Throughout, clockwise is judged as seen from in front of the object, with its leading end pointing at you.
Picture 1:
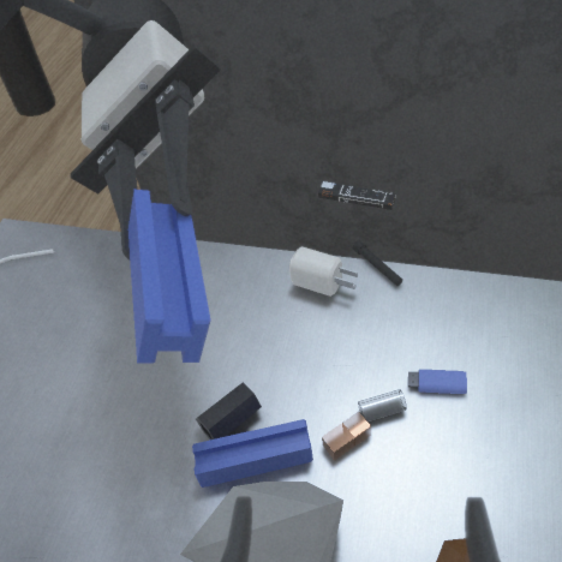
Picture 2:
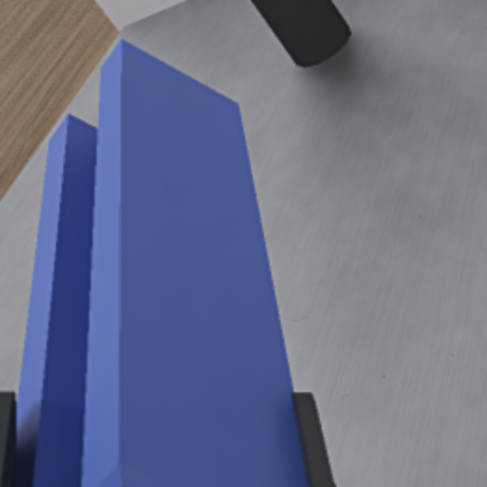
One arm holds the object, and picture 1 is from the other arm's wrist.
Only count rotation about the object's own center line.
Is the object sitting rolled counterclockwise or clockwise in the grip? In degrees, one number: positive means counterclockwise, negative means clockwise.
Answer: 31

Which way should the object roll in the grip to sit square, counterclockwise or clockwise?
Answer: Clockwise
